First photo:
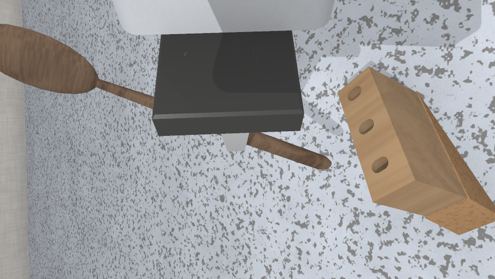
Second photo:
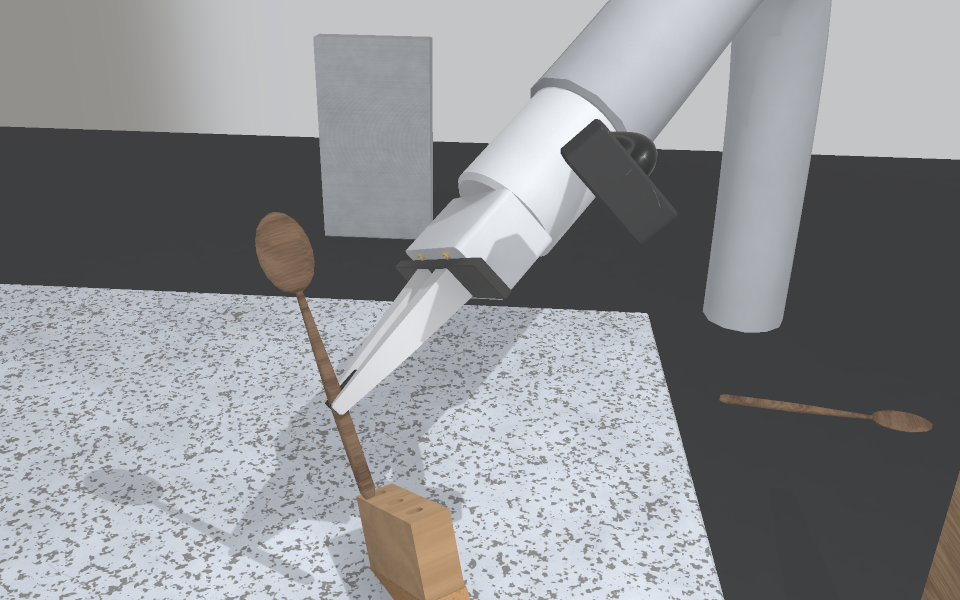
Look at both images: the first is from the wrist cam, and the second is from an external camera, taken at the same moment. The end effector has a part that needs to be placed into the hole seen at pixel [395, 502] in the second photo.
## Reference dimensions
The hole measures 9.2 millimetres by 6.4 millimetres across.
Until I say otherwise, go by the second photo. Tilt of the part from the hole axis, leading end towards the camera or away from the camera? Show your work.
If it were straight, the part would be seen about 72° from end-on
It's seen about 77° from end-on
Its rear end leans 77 - 72 = 5° away from the camera, so its leading end points towards the camera
Answer: towards
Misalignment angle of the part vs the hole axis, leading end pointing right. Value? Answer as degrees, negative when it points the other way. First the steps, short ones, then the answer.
Leading end at x=370, y=497
50 mm back along its center line: x=337, y=404
If it were straight, that would be at x=351, y=402
The difference has a component of 13.5 px left
At about 2.03 px/mm, that's 13.5 / 2.03 = 6.7 mm
Its rear end leans asin(6.7 / 50) = 8° that way, so its leading end points right
Answer: 8
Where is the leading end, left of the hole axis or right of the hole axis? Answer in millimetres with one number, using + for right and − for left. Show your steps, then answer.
Leading end at x=370, y=497, hole at x=395, y=502
Gap along the axis ≈ 12.2 mm
Pushed straight in, it lands at x=374, y=520
Its miss has a component of 23.7 px left
Scale that way ≈ 1.95 px/mm
Offset = 23.7 / 1.95 = 12.2 mm
Answer: -12.2
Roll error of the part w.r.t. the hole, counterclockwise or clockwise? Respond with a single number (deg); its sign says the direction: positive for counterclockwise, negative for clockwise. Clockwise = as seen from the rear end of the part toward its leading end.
-1
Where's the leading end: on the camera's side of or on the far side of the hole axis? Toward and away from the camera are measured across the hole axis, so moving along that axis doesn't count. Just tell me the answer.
camera's side
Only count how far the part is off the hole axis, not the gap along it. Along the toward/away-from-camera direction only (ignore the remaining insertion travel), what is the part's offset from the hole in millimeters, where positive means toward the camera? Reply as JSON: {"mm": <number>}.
{"mm": 20.8}
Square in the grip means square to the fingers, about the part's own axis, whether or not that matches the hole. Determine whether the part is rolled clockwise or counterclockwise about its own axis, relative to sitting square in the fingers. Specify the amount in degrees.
counterclockwise, 4 degrees
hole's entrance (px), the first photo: x=366, y=126
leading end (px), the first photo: x=328, y=165
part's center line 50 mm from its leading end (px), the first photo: x=237, y=132
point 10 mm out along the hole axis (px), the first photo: x=352, y=120
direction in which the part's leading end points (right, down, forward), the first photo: [0.88, 0.31, 0.37]
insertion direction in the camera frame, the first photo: [0.82, 0.26, 0.51]
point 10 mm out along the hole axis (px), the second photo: x=391, y=484
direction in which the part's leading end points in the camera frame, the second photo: [0.32, 0.95, 0.05]
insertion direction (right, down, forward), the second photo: [0.18, 0.98, 0.11]
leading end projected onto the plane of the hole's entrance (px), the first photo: x=345, y=170
